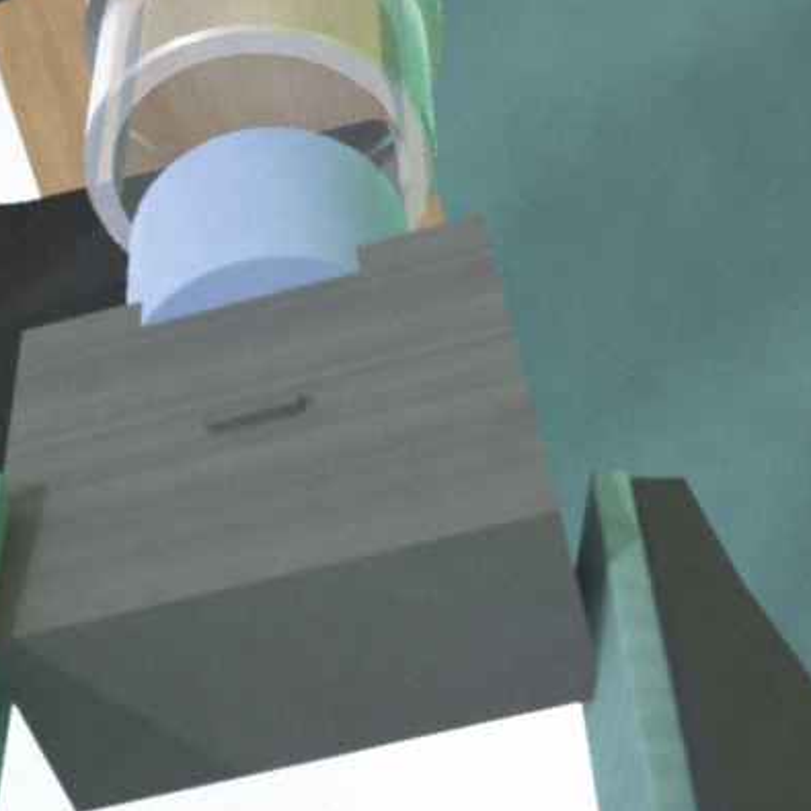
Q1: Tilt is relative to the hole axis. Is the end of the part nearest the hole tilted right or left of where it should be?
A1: left
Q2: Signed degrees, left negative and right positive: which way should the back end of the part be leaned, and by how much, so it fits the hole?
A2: -3°
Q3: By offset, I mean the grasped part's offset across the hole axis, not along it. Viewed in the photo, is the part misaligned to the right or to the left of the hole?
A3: Right
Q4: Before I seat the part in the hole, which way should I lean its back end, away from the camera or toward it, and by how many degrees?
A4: Away from the camera, by 8 degrees.
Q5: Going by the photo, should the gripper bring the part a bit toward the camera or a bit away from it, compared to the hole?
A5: A bit toward the camera, 3.1 mm.
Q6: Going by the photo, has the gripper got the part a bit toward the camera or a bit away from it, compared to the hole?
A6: A bit away from the camera, 3.1 mm.
